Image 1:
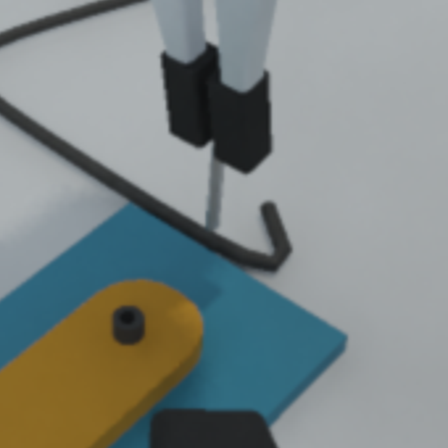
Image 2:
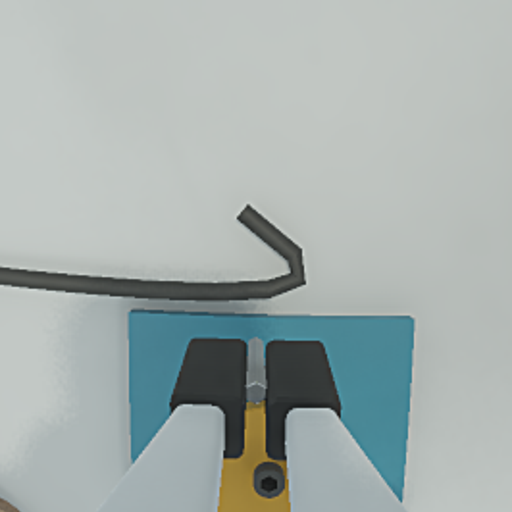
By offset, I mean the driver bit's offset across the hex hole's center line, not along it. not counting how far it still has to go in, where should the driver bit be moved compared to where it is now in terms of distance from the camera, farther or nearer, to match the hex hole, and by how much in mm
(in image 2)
farther, 31.3 mm
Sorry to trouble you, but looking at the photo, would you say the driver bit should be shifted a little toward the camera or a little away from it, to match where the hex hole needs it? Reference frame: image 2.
away
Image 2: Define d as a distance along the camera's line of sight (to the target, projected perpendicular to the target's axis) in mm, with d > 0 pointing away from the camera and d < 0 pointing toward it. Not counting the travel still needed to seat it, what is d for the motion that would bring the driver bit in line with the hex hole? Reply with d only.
31.3
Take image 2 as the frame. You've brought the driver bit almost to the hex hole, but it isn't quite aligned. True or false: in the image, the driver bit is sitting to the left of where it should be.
True
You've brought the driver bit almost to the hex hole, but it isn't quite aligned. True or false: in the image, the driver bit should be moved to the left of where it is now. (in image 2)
False
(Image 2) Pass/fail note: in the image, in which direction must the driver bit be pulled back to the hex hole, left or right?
Right
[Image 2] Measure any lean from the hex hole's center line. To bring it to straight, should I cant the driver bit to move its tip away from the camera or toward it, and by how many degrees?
Tip toward the camera, 3°
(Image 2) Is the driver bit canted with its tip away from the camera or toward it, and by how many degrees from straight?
Tip away from the camera, 3°
